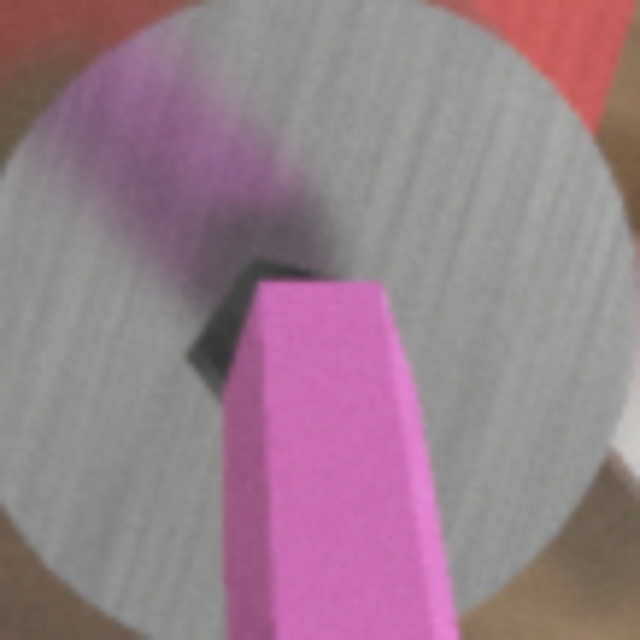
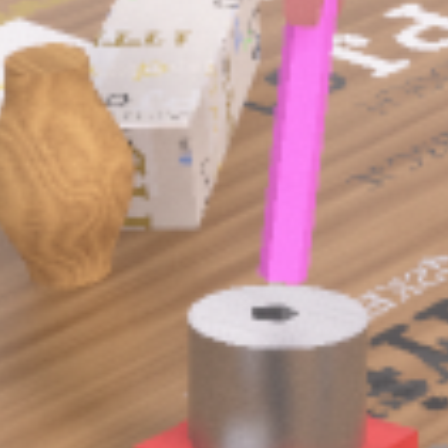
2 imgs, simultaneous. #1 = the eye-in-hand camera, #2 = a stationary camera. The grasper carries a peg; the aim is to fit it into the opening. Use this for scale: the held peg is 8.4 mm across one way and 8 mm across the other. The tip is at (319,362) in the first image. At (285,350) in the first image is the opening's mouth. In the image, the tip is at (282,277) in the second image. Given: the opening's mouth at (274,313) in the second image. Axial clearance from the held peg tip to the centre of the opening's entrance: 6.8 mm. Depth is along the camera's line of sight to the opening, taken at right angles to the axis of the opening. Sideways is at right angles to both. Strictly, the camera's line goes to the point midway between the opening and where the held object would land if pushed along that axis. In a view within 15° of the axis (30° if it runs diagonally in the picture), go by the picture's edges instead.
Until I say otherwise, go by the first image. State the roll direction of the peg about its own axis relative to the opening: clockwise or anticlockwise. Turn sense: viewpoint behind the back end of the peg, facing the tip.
anticlockwise

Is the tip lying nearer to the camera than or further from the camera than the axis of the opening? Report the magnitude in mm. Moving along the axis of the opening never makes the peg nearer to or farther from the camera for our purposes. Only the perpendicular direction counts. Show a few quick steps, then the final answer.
The first image: tip at (319,362), opening at (285,350)
The second image: tip at (282,277), opening at (274,313)
Let g be the gap along the axis, d the offset away from the first image's camera, and s the offset to the right in the first image
s ≈ 1.1 mm
In the first image it looks 1.2 mm out along the axis: 0.34 g + 0.94 d - 0.01 s = 1.2
In the second image it looks 6.1 mm out along the axis: 0.94 g - 0.07 d - 0.35 s = 6.1
Solving: g = 6.8 mm, d = -1.2 mm
Final answer: 1.2 mm nearer

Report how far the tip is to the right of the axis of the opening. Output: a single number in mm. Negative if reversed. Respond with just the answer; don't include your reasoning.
1.1

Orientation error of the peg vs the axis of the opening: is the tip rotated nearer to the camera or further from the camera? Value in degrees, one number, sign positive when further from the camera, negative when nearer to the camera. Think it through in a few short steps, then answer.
Tip at (319,362)
30 mm back along its center line: (340,582)
If it were straight, that would be at (467,618)
The difference has a component of 93.1 px nearer to the camera
At about 26.26 px/mm, that's 93.1 / 26.26 = 3.5 mm
Its back end leans asin(3.5 / 30) = 7° that way, so its tip points further from the camera
Final answer: 7

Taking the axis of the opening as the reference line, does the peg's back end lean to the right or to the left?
left

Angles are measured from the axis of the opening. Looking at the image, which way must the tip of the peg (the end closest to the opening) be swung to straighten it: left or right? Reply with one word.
left
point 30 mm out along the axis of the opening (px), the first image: (420,594)
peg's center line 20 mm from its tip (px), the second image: (295,163)
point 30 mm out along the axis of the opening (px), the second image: (275,147)
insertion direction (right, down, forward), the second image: [-0.03, 0.94, 0.35]
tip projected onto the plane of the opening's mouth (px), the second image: (282,315)
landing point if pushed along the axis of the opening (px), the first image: (292,315)

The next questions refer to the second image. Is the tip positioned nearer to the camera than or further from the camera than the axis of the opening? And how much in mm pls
0.8 mm nearer

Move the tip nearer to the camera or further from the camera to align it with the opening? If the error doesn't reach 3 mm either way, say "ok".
ok
